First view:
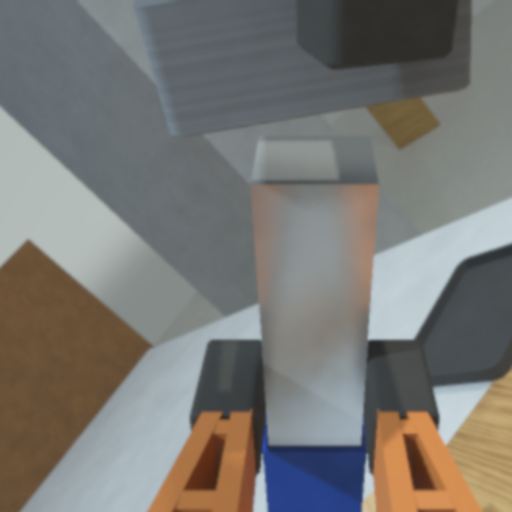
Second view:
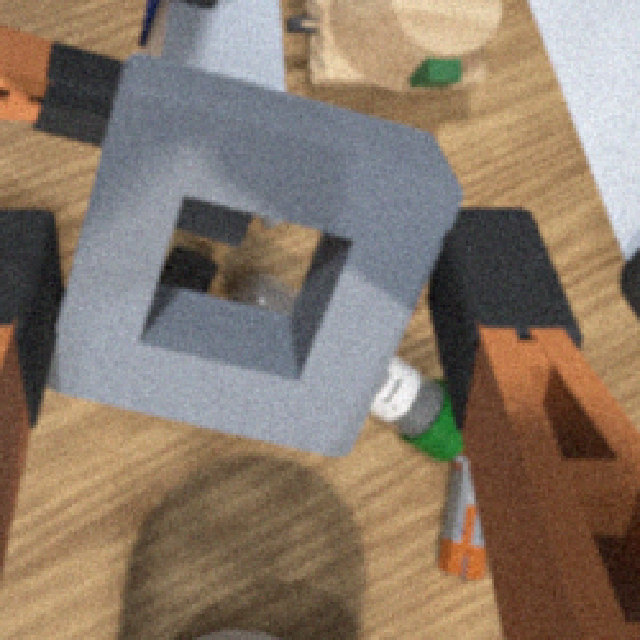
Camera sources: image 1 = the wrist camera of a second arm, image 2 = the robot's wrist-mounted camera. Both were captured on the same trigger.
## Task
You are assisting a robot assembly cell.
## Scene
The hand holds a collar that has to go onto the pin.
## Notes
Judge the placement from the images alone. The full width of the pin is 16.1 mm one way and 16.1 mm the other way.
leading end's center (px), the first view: (311, 68)
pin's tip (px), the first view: (314, 158)
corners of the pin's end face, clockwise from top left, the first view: (259, 136), (370, 136), (378, 184), (250, 184)
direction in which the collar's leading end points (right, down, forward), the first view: [0.14, 0.73, 0.67]
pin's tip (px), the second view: (199, 176)
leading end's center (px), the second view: (240, 233)
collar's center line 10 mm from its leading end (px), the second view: (242, 277)
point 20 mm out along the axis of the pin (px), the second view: (192, 279)
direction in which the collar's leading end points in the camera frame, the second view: [0.00, -0.47, 0.88]
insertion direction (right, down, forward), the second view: [0.03, -0.59, 0.81]
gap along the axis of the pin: 9.9 mm
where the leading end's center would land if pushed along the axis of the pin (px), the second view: (240, 186)
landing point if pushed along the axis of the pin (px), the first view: (311, 144)
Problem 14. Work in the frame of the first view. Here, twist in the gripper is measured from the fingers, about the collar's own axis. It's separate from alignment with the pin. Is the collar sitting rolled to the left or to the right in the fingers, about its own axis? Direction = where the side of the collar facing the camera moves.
left
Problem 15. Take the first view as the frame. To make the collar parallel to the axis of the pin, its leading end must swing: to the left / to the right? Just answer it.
left
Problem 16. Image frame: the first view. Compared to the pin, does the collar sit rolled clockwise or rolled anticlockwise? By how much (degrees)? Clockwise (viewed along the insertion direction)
3.4° anticlockwise
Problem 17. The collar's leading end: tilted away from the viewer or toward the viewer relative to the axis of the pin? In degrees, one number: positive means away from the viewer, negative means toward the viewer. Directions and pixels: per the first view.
1.0
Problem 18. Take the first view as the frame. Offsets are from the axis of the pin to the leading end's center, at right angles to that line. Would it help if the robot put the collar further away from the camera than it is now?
No
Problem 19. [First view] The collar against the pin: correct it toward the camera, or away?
toward the camera
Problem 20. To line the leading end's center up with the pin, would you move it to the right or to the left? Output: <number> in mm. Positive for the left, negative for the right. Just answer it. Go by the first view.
-0.5
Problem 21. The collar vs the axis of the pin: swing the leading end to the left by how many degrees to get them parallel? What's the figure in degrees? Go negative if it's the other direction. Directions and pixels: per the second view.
-1.5
